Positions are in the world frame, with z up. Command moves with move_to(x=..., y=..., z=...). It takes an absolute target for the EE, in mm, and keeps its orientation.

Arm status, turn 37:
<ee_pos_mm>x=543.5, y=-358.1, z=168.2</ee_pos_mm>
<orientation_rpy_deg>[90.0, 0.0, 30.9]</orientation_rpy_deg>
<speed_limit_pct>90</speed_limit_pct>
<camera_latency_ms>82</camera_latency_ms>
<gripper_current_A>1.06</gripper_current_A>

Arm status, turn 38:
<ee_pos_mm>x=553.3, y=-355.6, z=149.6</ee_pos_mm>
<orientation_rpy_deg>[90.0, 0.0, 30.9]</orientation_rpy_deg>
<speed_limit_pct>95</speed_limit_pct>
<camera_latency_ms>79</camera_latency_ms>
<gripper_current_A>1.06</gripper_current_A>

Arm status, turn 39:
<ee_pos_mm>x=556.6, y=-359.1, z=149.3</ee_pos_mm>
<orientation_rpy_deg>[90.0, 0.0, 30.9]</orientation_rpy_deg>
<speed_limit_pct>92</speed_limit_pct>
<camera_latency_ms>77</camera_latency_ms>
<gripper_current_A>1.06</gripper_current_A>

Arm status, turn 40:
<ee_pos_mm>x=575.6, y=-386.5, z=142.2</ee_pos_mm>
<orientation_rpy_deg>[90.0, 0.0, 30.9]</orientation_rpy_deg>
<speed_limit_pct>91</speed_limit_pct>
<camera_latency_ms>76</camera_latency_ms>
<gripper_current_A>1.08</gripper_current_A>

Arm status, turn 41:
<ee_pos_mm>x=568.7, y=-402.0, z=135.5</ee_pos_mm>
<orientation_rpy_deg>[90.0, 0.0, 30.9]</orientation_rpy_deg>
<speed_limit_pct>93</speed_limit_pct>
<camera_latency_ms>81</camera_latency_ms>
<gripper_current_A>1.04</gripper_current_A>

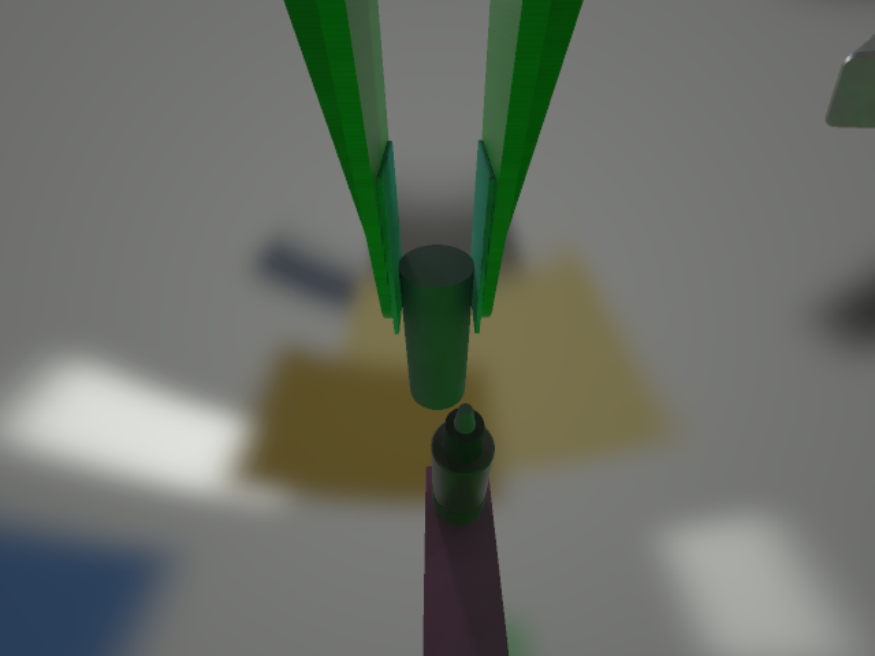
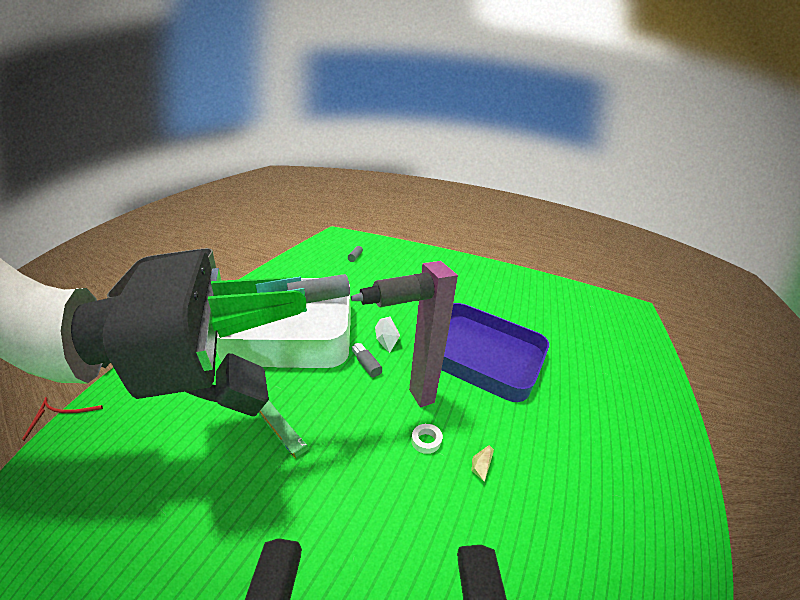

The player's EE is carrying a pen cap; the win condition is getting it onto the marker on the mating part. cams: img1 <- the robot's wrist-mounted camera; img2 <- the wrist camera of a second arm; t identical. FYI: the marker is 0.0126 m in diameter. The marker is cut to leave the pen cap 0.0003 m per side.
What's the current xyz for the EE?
x=568.7, y=-402.0, z=135.5
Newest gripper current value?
1.04 A
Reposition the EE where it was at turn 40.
move_to(x=575.6, y=-386.5, z=142.2)
